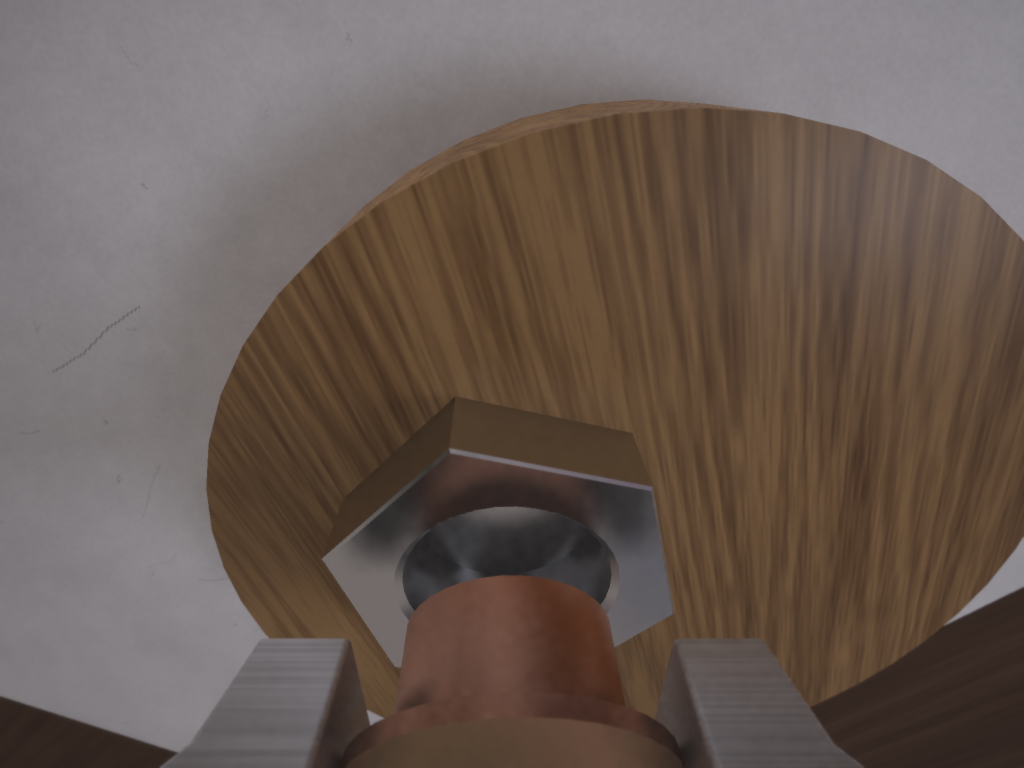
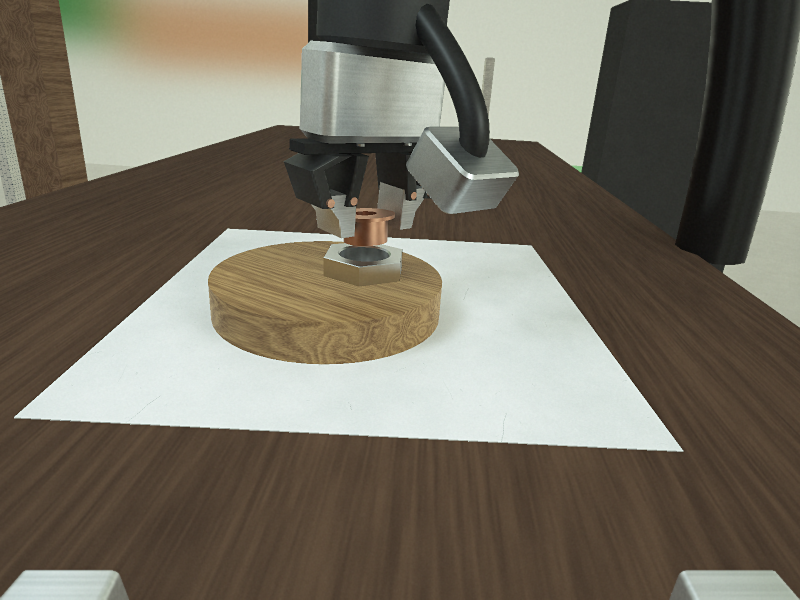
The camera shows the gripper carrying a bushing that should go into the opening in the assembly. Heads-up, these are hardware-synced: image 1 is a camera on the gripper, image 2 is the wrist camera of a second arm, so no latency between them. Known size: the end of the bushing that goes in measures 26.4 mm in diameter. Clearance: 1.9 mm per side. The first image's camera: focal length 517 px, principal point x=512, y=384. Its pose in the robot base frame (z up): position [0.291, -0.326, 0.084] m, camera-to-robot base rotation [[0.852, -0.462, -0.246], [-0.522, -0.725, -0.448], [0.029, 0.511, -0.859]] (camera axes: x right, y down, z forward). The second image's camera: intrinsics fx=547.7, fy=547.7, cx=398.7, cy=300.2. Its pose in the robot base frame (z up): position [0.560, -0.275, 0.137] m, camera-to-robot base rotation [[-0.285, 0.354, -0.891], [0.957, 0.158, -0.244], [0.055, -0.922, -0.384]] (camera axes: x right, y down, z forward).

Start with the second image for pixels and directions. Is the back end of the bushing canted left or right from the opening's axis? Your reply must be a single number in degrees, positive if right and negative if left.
-3
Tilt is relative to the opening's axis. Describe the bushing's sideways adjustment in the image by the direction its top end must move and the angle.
Right, 3°
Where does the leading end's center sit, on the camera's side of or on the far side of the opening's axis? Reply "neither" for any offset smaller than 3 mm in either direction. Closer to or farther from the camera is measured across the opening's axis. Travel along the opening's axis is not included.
neither
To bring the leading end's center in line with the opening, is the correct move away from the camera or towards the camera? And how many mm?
0.5 mm away
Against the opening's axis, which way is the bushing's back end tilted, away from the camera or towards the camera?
away
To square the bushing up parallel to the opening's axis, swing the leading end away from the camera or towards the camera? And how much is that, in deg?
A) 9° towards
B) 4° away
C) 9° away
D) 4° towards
B
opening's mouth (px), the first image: x=507, y=589
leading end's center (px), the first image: x=508, y=636
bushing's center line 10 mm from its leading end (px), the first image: x=510, y=721
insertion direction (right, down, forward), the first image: [-0.03, -0.51, 0.86]
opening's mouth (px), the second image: x=364, y=252
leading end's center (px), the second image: x=365, y=240
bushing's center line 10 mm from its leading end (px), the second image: x=365, y=224
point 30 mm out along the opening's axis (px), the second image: x=366, y=204
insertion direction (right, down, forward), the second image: [-0.05, 0.92, 0.38]
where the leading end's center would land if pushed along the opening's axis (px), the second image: x=365, y=253
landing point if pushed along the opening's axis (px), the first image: x=507, y=586
